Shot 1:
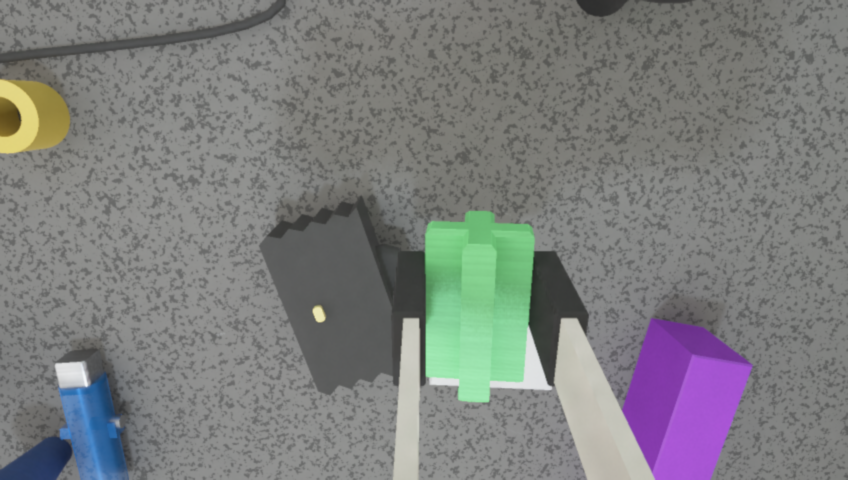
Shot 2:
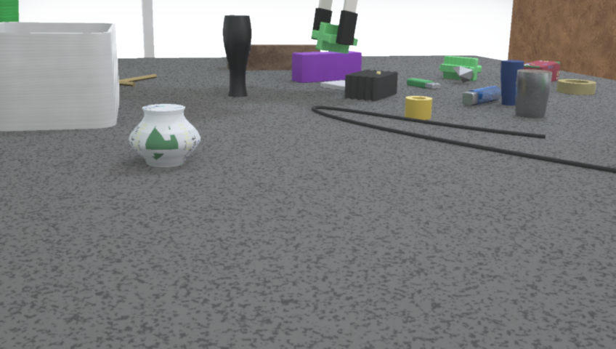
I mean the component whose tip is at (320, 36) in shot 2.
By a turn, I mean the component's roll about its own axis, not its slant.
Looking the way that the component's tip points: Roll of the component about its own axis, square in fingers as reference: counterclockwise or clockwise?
counterclockwise
